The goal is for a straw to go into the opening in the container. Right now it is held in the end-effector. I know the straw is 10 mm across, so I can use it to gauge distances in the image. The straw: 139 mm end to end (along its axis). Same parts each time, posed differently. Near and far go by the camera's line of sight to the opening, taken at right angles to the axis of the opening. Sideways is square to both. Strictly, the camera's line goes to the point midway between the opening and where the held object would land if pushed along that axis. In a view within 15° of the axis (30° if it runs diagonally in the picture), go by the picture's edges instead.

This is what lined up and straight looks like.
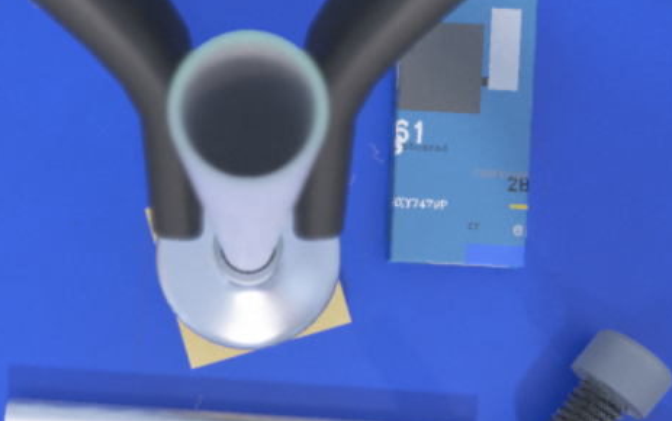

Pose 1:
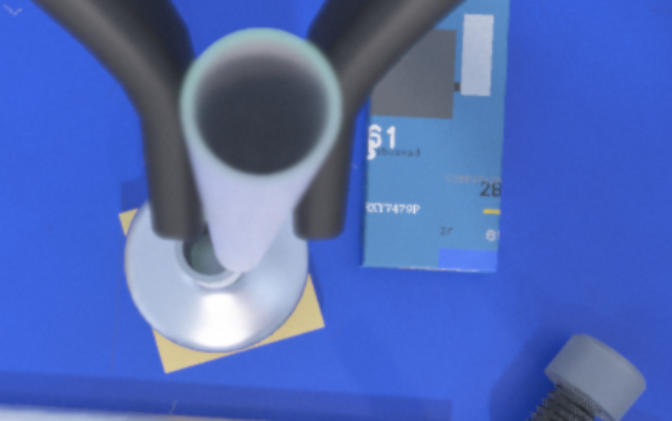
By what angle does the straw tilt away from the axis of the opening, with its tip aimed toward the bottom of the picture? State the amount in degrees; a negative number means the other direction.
0

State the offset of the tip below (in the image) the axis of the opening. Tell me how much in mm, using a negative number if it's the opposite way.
0.0

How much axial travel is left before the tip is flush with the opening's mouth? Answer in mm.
Unclear from nearly end-on: probably 0 to 10 mm. A look from the side would settle it.

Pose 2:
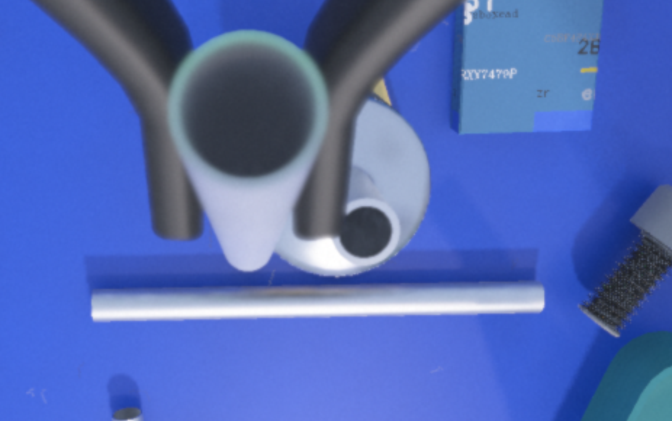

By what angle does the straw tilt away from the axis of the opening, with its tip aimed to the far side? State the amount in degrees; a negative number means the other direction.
20

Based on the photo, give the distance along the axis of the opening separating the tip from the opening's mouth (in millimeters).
4.7 mm

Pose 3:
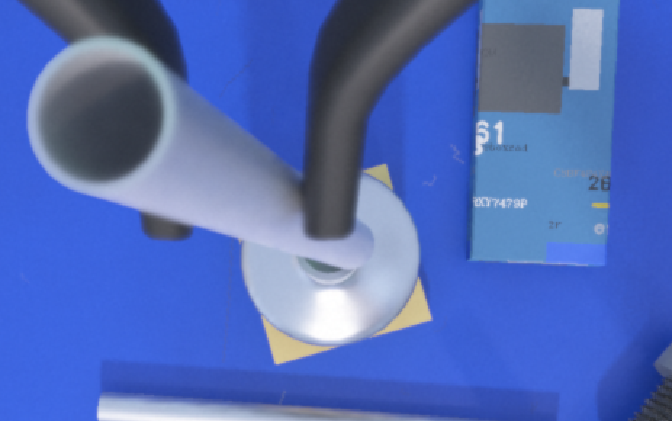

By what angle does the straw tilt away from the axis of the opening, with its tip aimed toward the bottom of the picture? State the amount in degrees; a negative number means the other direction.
0

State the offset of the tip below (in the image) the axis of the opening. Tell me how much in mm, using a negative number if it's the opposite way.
0.1

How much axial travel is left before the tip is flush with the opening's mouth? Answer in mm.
Unclear from nearly end-on: probably 0 to 21 mm. A look from the side would settle it.
